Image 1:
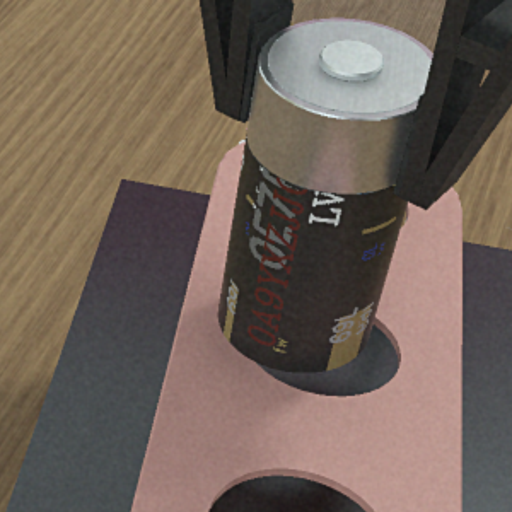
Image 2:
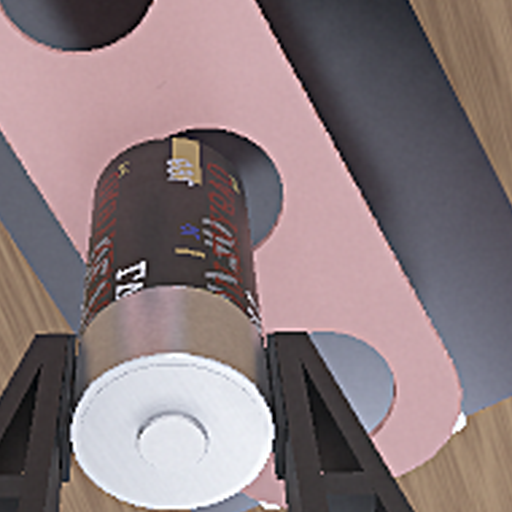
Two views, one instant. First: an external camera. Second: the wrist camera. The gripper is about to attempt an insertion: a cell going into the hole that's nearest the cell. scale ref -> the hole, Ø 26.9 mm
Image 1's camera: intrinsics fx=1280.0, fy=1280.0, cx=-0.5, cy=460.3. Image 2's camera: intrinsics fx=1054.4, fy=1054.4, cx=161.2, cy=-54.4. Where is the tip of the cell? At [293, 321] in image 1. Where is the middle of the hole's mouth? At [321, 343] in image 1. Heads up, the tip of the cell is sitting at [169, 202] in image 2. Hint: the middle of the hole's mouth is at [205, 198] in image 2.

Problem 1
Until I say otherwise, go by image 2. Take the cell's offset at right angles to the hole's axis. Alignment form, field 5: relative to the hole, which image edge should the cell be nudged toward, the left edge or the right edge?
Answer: Right edge

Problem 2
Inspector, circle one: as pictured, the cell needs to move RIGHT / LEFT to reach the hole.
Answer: Right

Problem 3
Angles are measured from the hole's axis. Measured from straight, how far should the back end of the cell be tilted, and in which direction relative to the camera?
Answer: 5°, toward the camera

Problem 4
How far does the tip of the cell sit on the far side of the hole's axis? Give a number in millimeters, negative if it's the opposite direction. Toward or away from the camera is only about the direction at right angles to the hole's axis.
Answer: 0
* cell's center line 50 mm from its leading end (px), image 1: [350, 64]
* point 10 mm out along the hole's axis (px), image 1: [335, 297]
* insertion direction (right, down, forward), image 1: [-0.05, 0.70, 0.71]
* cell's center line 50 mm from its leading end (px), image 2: [172, 437]
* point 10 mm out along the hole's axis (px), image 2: [207, 230]
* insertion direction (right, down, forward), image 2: [0.01, -0.28, 0.96]
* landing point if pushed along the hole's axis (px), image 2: [169, 198]
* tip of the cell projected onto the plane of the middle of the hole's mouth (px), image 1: [291, 326]

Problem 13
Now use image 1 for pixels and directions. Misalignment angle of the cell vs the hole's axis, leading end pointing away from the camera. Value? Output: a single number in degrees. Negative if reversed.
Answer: 5

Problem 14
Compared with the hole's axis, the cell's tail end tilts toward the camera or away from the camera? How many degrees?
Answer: toward, 5°
